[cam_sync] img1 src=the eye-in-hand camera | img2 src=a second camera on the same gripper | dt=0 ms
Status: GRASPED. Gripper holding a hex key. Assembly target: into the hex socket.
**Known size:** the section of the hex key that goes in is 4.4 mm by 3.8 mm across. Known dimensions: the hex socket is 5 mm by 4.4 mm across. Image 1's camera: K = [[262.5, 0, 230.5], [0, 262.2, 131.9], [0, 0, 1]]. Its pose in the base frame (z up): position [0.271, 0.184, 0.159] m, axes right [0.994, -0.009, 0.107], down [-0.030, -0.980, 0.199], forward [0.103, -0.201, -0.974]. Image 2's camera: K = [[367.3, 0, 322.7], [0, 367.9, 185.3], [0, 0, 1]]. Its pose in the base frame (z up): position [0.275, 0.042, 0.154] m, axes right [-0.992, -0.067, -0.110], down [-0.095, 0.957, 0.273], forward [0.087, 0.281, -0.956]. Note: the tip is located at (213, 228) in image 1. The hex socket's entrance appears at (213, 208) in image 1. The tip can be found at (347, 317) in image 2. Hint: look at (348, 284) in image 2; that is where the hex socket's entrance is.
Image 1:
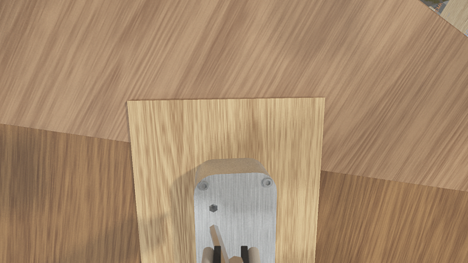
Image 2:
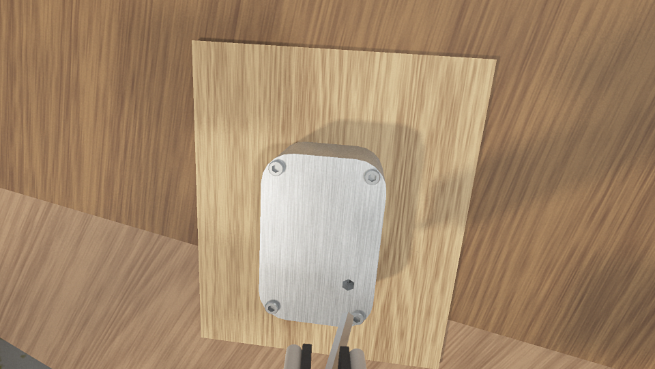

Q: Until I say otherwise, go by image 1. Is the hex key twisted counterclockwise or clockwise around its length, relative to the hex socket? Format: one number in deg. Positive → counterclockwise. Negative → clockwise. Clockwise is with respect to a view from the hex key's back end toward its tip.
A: 0

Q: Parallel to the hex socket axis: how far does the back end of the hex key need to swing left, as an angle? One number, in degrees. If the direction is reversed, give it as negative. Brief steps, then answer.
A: Tip at (213, 228)
20 mm back along its center line: (222, 256)
If it were straight, that would be at (215, 257)
The difference has a component of 6.3 px right
At about 2.61 px/mm, that's 6.3 / 2.61 = 2.4 mm
Its back end leans asin(2.4 / 20) = 7° that way, so its tip points left
Final answer: +7

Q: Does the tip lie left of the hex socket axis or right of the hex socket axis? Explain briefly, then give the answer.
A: Tip at (213, 228), hex socket at (213, 208)
Gap along the axis ≈ 19.5 mm
Pushed straight in, it lands at (212, 208)
Its miss has a component of 1.3 px left
Scale that way ≈ 1.89 px/mm
Offset = 1.3 / 1.89 = 0.7 mm
Final answer: left

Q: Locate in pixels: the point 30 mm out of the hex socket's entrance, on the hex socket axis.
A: (216, 242)

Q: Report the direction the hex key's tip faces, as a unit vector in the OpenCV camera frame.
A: [-0.23, -0.19, 0.95]

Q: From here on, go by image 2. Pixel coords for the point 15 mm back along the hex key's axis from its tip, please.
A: (339, 348)

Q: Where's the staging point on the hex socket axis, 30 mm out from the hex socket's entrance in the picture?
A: (343, 338)

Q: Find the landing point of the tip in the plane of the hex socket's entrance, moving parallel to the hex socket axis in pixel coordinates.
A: (350, 285)
